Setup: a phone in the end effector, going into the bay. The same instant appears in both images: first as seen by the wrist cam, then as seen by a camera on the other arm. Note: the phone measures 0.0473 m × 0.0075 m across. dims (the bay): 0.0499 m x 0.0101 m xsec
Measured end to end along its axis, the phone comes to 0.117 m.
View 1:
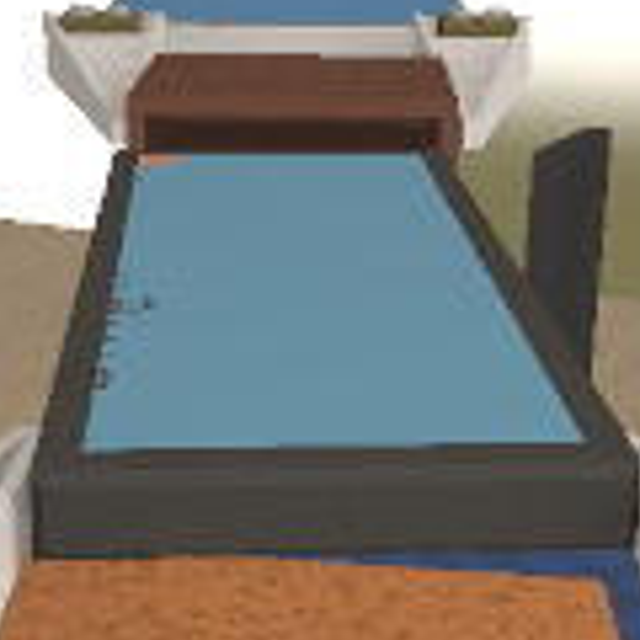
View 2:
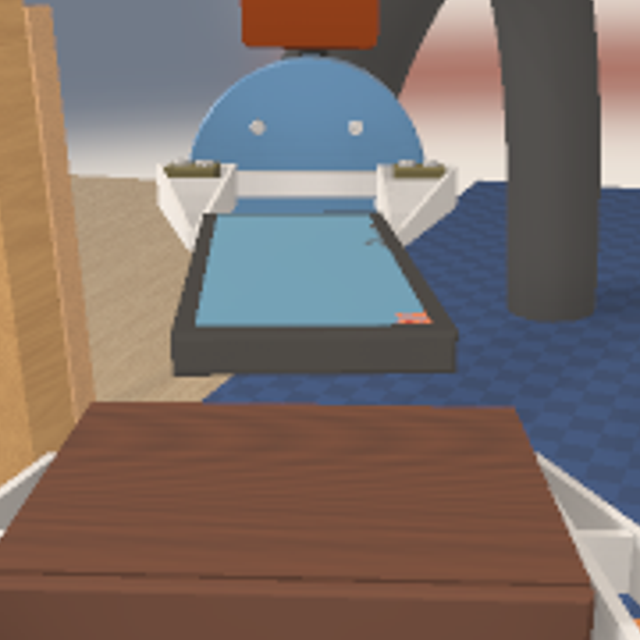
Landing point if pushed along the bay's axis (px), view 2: [308, 433]
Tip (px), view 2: [315, 355]
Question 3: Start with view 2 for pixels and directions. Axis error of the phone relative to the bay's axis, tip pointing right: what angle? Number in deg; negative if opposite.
4
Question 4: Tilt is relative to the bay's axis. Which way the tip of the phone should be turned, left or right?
It should be turned to the left.
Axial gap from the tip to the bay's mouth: 35 mm
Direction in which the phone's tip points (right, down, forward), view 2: [0.03, 0.29, -0.96]
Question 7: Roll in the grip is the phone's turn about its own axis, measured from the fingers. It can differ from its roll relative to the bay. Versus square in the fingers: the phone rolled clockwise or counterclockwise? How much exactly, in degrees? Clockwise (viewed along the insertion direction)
0°
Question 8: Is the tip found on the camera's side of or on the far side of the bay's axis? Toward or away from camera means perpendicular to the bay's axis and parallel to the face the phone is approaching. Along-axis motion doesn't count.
Camera's side
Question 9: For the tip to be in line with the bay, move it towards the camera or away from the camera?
Away
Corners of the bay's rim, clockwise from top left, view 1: [142, 114], [441, 118], [439, 177], [143, 173]
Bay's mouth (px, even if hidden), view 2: [301, 460]
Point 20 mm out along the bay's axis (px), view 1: [288, 173]
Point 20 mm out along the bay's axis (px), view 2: [306, 409]
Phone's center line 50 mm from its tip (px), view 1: [296, 269]
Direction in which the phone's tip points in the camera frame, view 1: [-0.07, -0.27, 0.96]
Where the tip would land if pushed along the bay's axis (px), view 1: [286, 124]
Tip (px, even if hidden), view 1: [278, 172]
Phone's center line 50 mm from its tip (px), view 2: [302, 284]
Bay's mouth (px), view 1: [291, 146]
